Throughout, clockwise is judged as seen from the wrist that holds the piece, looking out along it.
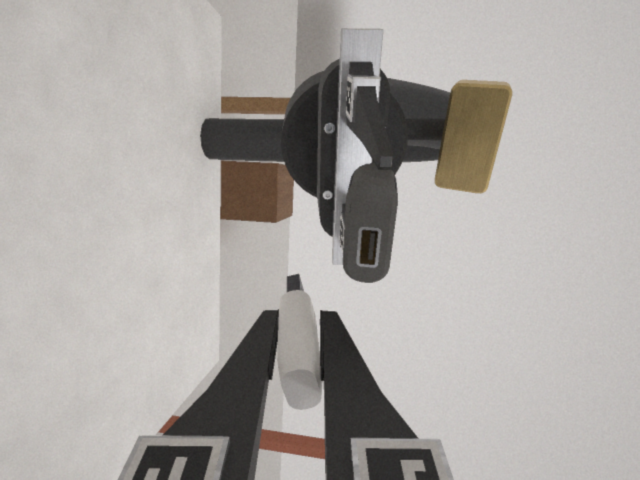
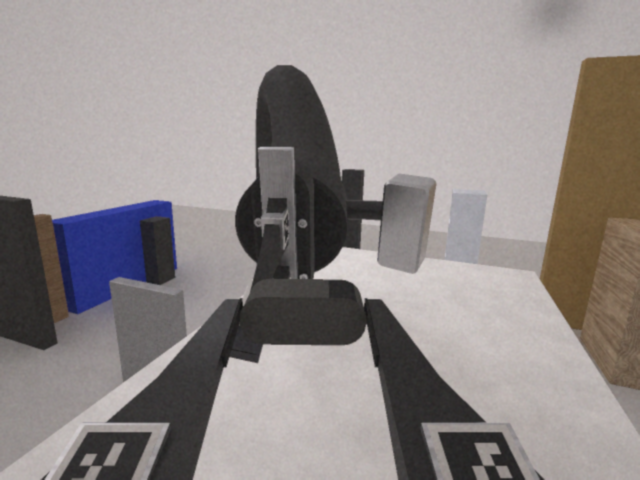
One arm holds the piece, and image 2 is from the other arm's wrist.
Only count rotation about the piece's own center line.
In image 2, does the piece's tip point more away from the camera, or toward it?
toward
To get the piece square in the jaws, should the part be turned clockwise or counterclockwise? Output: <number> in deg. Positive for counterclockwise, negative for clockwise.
-13
